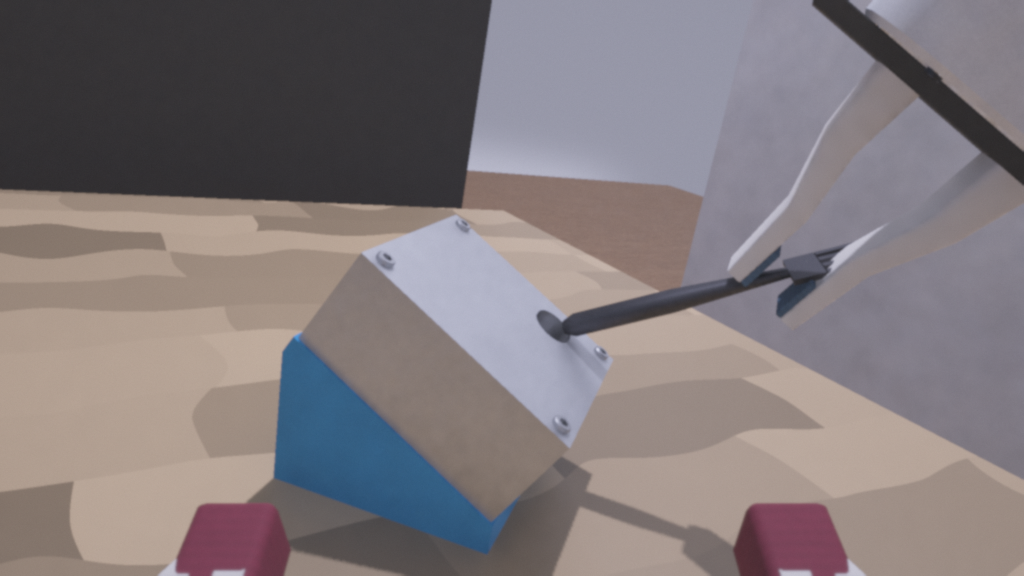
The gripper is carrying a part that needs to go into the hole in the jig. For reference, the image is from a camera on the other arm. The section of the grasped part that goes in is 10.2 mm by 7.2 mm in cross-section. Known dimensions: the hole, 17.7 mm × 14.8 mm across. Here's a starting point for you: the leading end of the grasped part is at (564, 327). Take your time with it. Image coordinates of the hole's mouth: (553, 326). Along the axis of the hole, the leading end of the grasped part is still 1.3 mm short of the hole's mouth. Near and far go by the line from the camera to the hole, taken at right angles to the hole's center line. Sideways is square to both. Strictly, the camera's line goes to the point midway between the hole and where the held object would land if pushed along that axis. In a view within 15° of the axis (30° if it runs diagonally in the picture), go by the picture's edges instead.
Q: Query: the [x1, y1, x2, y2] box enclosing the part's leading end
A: [562, 320, 566, 334]
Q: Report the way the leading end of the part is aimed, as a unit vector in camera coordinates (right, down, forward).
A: [-0.93, 0.25, 0.26]
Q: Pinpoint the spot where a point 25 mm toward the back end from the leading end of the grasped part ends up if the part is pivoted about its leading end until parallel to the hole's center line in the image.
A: (610, 278)
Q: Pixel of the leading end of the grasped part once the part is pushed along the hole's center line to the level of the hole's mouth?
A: (561, 329)
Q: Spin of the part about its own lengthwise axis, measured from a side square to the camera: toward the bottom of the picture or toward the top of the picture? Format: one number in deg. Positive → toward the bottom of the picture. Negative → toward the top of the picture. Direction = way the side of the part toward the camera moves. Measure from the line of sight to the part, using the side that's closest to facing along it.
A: 23.7
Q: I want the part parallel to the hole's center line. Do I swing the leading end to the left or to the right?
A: right
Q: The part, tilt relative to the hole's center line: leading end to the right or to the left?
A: left
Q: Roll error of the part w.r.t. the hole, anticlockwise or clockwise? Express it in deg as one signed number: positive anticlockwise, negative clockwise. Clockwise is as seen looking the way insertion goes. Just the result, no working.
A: 11.8
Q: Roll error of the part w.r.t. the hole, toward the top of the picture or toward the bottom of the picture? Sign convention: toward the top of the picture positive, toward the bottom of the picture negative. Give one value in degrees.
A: -11.8
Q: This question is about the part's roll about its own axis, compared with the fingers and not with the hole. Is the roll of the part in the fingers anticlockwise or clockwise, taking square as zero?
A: anticlockwise
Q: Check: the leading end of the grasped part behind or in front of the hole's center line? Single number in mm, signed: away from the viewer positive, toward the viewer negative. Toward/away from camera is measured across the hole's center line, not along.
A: 2.8
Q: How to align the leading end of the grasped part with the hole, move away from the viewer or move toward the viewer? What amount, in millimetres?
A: 2.8 mm toward
